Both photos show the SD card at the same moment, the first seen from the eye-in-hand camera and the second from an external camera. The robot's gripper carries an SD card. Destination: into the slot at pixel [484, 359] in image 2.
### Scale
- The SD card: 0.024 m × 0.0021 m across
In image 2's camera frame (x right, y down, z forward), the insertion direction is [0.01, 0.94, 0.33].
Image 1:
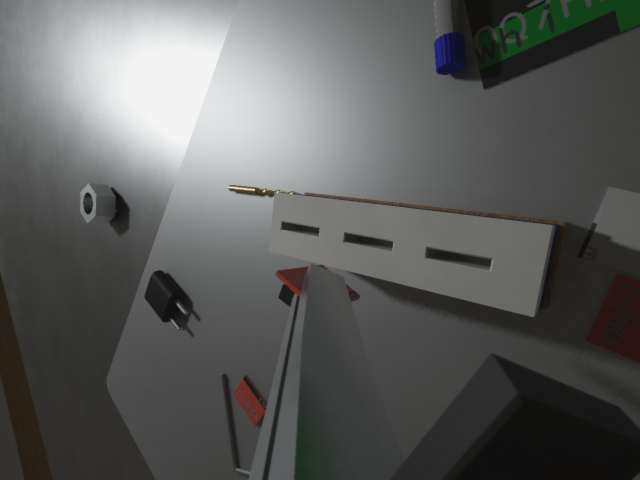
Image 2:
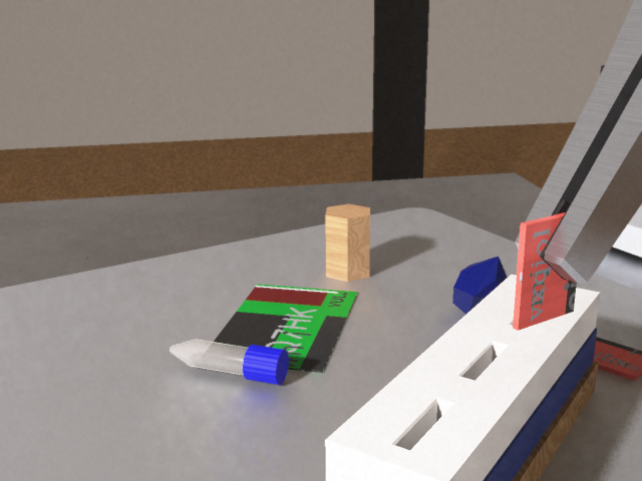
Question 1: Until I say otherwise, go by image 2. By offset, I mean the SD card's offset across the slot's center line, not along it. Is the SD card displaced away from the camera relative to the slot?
No
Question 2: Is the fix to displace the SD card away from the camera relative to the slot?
Yes
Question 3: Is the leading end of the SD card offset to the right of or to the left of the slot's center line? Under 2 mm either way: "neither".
Right
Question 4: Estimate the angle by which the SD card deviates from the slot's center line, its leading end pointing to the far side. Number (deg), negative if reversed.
-1
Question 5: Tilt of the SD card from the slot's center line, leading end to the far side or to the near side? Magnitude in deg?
Near side, 1°
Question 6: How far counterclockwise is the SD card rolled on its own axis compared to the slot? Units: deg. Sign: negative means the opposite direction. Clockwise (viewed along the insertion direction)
-23
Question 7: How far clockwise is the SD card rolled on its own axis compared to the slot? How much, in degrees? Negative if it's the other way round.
23
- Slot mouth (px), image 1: (367, 241)
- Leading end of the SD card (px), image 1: (340, 281)
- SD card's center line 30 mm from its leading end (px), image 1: (298, 290)
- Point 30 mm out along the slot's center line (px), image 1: (332, 244)
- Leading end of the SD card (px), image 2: (543, 320)
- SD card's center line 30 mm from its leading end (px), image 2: (552, 223)
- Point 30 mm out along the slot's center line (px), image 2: (490, 271)
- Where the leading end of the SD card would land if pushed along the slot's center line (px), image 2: (538, 376)
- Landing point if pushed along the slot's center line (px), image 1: (360, 277)
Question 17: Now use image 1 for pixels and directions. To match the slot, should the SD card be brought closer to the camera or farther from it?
Closer
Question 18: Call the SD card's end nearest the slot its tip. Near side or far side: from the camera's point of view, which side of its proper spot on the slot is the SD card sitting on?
Far side
